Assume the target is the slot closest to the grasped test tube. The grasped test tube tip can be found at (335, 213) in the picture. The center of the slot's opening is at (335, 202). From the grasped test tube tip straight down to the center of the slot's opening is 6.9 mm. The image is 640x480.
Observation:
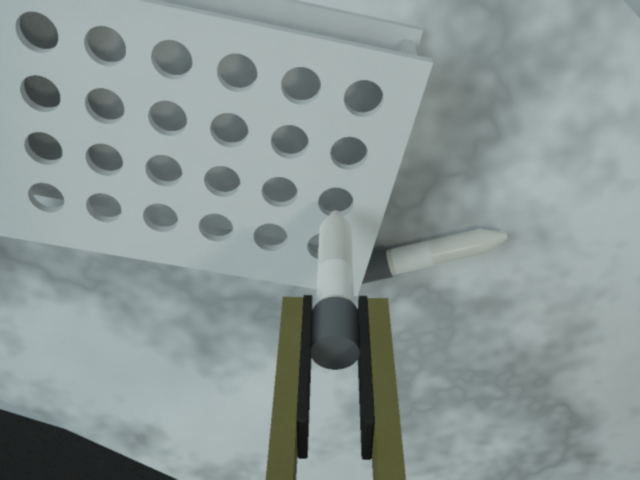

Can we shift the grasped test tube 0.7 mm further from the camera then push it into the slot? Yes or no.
Yes. It's already straight, so go ahead.

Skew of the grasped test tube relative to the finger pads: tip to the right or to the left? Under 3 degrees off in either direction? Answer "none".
none

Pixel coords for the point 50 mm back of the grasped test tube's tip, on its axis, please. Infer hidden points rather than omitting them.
(335, 332)

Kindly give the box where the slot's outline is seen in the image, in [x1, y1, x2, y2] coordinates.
[318, 187, 353, 217]

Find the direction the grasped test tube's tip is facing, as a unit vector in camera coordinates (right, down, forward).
[0.02, -0.60, 0.80]

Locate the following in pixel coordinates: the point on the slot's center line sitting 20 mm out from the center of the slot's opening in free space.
(335, 241)

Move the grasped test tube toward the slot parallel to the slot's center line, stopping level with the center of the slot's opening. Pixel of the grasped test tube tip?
(335, 200)
